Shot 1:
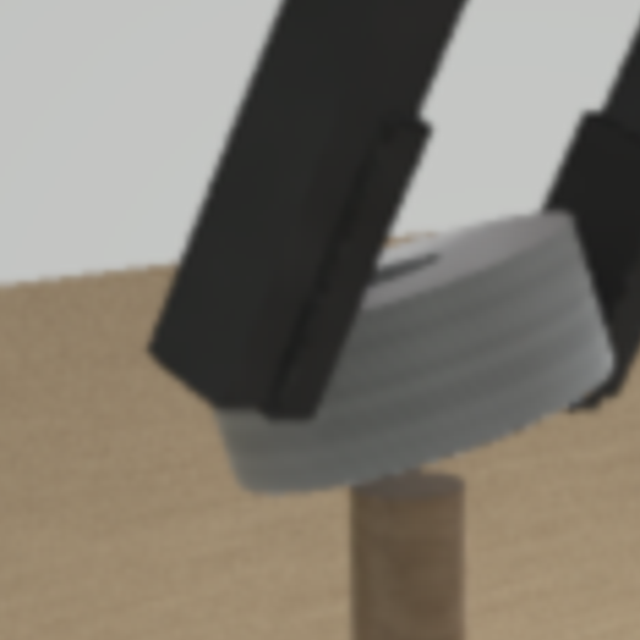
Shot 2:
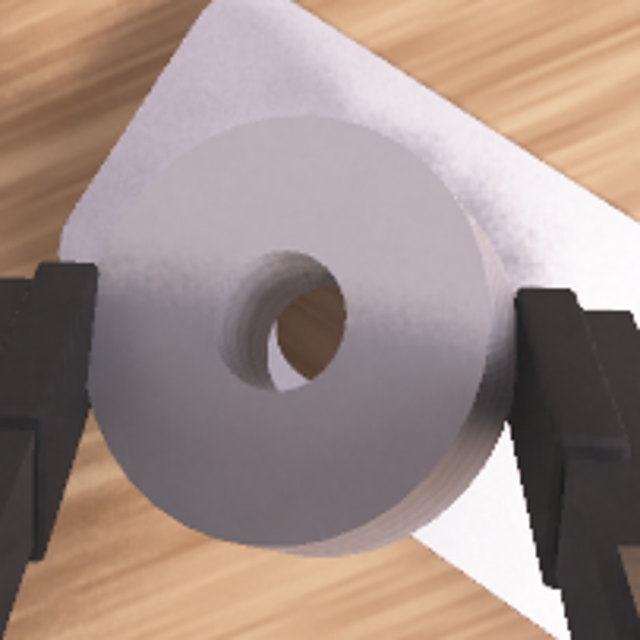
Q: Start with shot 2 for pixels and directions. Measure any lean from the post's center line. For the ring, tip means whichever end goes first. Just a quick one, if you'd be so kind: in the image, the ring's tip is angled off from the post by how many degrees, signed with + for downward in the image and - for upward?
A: +14°
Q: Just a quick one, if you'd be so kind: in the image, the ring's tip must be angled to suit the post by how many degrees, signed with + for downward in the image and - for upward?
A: -14°
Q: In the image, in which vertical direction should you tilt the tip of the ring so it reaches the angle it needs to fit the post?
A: Up
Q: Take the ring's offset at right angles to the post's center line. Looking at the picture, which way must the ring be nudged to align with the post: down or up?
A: Up
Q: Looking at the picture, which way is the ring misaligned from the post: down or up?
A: Down
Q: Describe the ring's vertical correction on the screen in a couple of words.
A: Move it up
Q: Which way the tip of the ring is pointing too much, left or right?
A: It points too much to the right.
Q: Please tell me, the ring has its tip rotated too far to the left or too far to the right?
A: Too far to the right.
